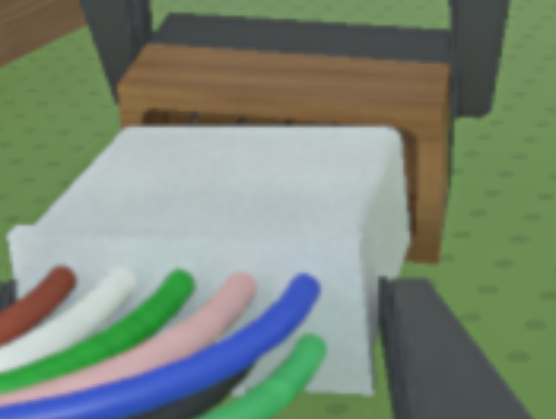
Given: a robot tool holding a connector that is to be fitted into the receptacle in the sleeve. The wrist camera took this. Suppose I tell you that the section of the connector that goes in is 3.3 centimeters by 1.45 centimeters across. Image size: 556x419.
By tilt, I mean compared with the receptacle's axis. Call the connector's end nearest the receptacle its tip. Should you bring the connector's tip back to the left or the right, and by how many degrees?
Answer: The left, 4°

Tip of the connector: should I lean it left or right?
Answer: Left.

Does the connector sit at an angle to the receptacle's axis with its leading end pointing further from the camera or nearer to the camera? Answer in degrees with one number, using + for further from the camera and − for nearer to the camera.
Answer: 4

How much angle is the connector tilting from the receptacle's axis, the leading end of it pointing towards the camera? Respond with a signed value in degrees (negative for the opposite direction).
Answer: -4

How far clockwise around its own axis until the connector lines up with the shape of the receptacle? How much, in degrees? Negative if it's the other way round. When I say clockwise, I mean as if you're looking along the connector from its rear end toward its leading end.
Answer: 6

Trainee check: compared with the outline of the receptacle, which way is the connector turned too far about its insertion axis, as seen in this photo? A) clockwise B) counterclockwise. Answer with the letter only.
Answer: B

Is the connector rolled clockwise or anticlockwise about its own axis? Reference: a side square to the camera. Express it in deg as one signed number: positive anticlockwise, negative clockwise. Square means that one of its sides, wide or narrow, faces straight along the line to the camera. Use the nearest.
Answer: 35

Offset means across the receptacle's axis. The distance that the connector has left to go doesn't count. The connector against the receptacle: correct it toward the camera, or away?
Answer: away

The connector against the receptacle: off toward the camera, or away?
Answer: toward the camera

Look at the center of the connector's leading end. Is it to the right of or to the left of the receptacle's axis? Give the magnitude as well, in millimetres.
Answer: 1.1 mm left

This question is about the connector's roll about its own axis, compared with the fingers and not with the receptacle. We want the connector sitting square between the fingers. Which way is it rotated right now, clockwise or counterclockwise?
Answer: Right now it's rotated counterclockwise, by 5°.
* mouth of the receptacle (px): (277, 174)
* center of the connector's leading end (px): (262, 186)
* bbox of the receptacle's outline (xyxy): [140, 107, 418, 243]
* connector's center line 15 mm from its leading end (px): (225, 245)
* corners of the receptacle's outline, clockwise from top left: (140, 107), (418, 129), (416, 243), (146, 216)
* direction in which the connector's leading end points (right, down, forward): [0.28, -0.22, 0.93]
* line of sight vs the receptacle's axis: 31°
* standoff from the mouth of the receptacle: 8.9 mm
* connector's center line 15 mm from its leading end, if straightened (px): (232, 258)
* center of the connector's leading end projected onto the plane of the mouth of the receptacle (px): (277, 149)
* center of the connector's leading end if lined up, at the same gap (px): (262, 212)
